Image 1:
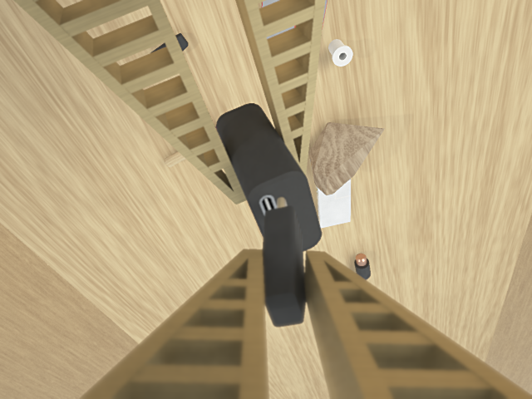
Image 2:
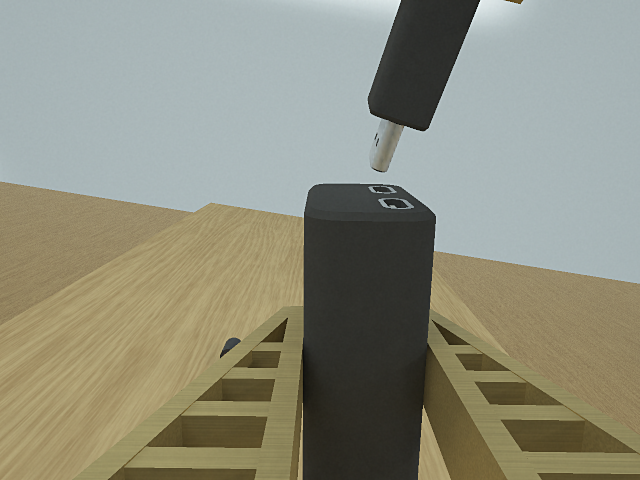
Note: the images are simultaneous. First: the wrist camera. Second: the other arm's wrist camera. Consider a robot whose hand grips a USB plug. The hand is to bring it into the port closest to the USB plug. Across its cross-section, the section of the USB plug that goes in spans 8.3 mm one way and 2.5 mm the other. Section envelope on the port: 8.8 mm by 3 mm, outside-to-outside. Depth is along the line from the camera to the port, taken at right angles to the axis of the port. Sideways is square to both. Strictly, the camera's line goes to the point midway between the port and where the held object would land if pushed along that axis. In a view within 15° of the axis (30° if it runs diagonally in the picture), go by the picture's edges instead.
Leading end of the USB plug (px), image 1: x=283, y=208
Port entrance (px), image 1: x=269, y=207
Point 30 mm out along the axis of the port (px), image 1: x=306, y=284
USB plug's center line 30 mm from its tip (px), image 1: x=283, y=286
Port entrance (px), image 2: x=395, y=203
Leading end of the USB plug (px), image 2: x=377, y=164
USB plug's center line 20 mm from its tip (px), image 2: x=432, y=16
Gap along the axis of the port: 6.2 mm
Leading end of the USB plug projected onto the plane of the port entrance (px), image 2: x=375, y=206
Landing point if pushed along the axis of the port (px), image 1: x=276, y=195
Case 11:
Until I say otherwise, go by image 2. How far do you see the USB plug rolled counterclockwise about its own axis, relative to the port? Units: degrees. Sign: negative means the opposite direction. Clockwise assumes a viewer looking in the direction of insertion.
-1
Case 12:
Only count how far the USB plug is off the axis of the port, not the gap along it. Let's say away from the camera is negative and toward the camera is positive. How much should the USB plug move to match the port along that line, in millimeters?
-3.6 mm
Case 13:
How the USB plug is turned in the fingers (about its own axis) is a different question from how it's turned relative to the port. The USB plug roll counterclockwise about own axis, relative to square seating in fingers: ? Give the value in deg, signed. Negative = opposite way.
18
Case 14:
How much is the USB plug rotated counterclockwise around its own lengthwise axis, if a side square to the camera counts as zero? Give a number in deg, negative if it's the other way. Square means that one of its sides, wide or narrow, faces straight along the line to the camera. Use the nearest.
8
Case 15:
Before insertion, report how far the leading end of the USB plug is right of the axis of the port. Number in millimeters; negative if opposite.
-2.9
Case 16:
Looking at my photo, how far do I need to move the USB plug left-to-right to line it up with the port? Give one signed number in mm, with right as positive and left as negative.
+2.9 mm
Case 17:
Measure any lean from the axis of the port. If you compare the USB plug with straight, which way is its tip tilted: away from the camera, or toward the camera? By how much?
Away from the camera, 10 degrees
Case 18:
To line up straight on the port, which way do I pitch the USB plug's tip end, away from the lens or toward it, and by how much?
Toward the lens, 10°
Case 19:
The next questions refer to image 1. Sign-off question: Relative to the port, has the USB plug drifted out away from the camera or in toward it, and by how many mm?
In toward the camera, 2.9 mm
